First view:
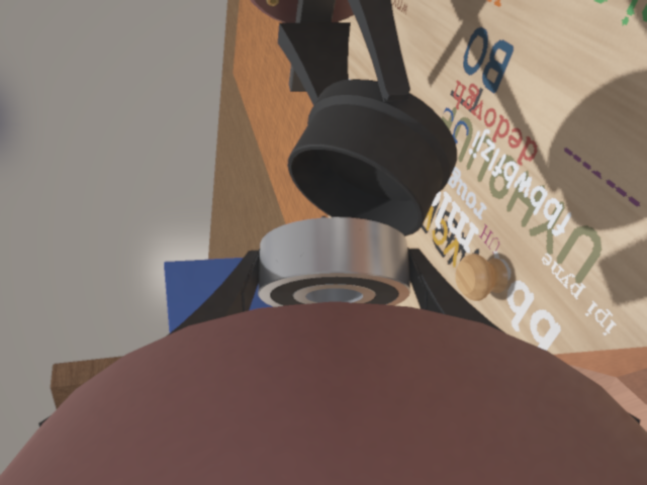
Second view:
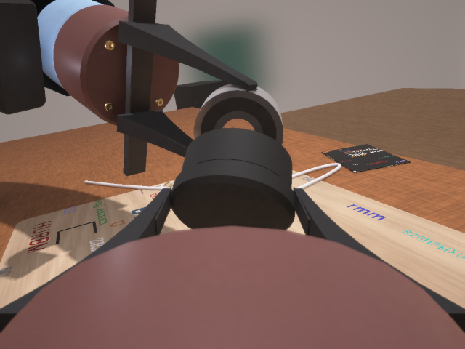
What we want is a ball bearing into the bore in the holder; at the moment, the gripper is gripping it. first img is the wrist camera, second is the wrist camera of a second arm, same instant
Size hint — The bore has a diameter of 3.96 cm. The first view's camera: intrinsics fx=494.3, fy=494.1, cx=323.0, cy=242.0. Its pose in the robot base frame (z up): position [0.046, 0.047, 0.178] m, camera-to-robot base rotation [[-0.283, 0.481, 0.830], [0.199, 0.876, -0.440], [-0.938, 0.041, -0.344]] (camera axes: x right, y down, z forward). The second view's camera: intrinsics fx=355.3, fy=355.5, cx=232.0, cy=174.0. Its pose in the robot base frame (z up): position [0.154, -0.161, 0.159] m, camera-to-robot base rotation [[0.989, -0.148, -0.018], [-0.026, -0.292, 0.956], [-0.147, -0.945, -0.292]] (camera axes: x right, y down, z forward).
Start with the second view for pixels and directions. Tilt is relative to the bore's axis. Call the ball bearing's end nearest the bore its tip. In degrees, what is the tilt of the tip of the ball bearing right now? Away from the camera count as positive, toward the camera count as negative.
-27°
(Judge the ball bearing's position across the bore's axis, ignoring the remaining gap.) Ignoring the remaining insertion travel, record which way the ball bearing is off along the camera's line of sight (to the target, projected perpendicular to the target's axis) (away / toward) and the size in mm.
Away, 2 mm
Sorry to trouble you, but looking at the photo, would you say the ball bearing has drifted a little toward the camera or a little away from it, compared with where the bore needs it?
away
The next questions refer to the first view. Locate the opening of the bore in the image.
[352, 196]
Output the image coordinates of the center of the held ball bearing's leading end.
[333, 248]
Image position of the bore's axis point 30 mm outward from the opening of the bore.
[304, 286]
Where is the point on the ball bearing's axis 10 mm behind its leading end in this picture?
[334, 283]
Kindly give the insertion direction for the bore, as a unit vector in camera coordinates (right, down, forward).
[0.44, -0.83, 0.35]
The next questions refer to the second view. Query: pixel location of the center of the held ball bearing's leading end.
[238, 135]
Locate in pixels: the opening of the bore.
[238, 164]
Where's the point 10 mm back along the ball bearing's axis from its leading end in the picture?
[239, 127]
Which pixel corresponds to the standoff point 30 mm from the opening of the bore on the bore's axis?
[246, 111]
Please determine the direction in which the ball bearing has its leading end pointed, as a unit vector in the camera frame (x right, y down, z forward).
[-0.08, 0.46, -0.89]
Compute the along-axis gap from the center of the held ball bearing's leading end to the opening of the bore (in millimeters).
18 mm
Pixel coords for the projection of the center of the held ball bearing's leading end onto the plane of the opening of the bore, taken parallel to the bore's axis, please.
[233, 167]
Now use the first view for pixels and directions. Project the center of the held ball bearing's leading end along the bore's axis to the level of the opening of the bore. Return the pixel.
[360, 196]
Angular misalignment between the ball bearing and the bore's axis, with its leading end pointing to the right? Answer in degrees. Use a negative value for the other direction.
-26
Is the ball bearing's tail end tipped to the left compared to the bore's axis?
no
